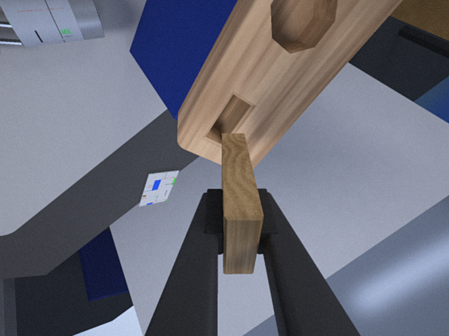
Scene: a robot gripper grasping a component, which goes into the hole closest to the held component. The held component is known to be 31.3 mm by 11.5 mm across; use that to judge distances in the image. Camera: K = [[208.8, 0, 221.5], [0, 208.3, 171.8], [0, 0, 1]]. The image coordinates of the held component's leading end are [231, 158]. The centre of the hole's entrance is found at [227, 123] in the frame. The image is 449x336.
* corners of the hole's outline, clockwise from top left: [233, 95], [252, 106], [223, 146], [205, 138]
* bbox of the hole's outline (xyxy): [205, 95, 252, 146]
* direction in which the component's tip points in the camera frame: [-0.01, -0.58, 0.81]
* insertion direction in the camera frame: [-0.15, -0.64, 0.75]
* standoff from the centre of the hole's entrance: 35.6 mm
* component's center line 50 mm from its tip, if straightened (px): [256, 237]
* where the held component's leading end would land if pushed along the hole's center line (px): [222, 127]

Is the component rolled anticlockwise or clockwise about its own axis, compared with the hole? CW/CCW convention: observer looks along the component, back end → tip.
anticlockwise

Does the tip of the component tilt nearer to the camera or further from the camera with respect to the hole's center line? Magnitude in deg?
further, 7°

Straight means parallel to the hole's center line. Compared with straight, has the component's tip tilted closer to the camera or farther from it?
Farther from the camera.

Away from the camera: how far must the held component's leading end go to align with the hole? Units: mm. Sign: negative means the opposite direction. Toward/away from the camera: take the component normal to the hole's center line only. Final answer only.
-2.0

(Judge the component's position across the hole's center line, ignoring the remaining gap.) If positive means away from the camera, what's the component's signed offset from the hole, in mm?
+2.0 mm

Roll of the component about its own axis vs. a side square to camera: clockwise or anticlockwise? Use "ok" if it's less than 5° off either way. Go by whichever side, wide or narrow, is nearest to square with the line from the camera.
clockwise

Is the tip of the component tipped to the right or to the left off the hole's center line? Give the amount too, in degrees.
right, 6°
